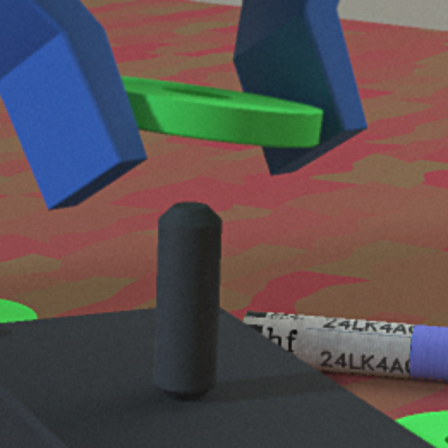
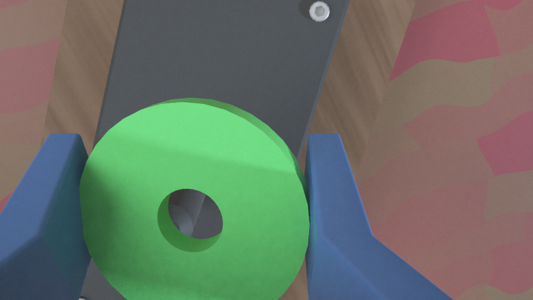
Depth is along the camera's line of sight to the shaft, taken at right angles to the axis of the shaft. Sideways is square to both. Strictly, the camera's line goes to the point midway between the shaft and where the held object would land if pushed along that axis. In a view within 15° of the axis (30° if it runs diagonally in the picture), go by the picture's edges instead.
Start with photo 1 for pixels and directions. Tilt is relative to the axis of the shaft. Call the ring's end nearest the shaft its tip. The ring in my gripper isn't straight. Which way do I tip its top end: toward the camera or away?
Toward the camera.
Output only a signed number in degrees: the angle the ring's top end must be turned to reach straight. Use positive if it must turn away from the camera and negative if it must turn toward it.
-6
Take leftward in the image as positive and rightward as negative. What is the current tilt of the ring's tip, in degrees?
6°
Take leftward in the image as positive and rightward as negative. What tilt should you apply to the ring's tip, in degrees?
-6°
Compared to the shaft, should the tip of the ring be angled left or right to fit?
Right.
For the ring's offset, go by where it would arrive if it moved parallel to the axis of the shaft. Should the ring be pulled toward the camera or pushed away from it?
pushed
